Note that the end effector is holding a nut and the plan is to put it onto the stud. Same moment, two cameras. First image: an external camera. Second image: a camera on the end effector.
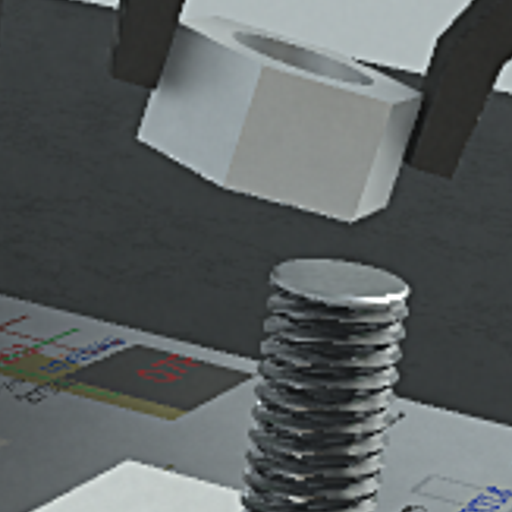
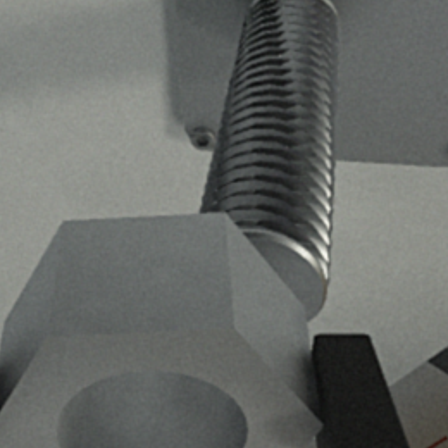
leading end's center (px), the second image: [153, 312]
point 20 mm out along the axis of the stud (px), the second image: [242, 388]
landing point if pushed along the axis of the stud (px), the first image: [252, 258]
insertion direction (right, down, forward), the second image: [0.17, -0.52, 0.84]
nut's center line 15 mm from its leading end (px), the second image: [152, 398]
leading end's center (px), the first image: [263, 173]
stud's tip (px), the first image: [341, 277]
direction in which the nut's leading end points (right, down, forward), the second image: [-0.01, -0.54, 0.84]
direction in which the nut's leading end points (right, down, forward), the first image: [-0.33, 0.93, 0.17]
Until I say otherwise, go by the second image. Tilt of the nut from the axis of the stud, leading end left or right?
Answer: left
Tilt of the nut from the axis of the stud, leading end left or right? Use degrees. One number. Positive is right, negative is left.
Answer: -11
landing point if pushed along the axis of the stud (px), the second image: [171, 244]
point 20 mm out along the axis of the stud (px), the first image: [358, 161]
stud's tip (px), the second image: [256, 287]
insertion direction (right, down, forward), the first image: [-0.16, 0.96, 0.22]
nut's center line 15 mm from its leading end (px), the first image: [292, 89]
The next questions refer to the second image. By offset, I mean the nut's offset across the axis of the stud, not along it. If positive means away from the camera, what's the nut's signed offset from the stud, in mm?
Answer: -6 mm
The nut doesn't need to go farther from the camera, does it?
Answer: Yes, it does.
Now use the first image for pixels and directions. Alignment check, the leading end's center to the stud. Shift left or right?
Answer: right
